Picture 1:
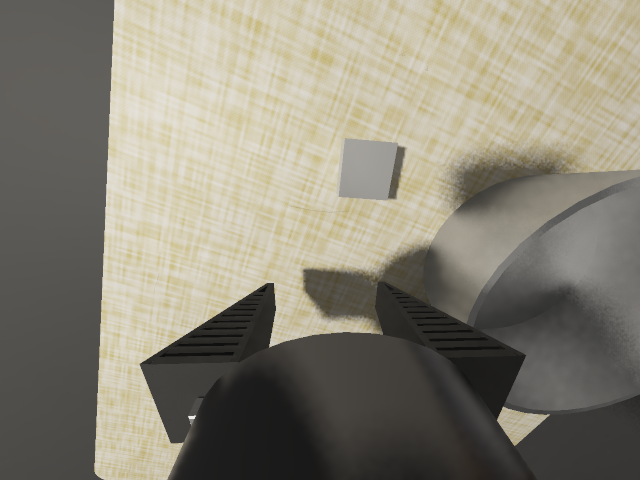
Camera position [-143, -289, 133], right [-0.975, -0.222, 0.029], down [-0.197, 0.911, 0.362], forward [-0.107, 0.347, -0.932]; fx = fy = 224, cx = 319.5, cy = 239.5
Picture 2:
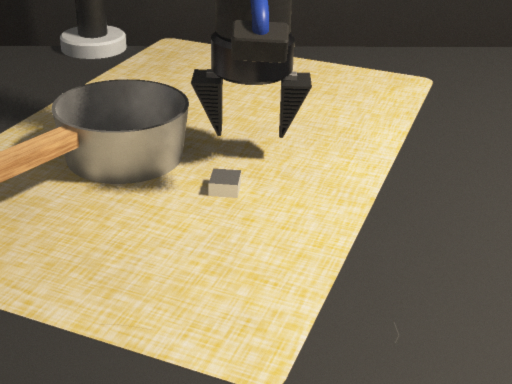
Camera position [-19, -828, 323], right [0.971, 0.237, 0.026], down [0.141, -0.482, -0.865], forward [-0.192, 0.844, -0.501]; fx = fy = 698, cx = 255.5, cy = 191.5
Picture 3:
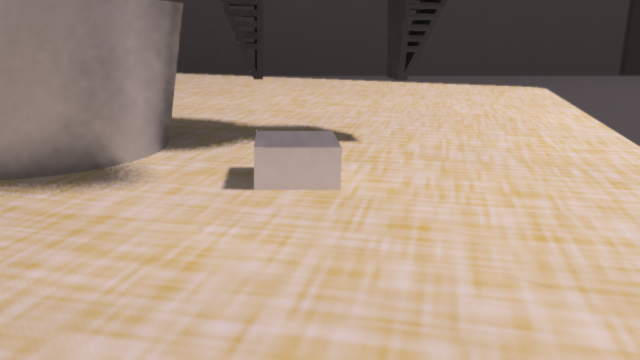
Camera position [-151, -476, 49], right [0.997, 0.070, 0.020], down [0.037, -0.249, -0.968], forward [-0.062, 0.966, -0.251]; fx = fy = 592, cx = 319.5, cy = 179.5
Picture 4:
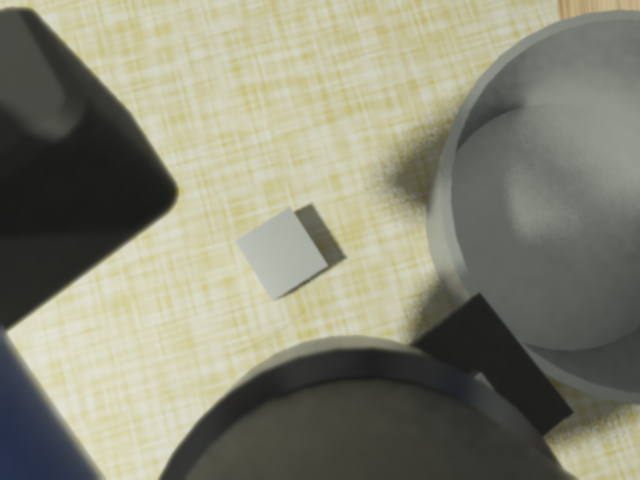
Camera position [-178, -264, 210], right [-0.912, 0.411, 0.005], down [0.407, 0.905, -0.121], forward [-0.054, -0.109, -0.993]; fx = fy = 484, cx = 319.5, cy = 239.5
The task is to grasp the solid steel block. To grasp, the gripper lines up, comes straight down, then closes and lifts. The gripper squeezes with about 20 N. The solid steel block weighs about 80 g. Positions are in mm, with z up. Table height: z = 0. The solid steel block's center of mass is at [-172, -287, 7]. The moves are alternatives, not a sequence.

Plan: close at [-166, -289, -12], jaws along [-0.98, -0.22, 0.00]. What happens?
A finger hits the table on the way in.

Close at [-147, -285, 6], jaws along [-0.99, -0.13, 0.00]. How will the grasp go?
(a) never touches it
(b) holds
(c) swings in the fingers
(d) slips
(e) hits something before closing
e

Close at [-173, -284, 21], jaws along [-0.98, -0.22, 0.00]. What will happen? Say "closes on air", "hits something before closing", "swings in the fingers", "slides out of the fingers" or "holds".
closes on air

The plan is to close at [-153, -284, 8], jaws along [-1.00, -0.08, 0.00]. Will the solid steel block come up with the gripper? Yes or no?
No

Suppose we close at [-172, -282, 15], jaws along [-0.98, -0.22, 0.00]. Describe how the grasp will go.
The fingers miss it, and close on air.
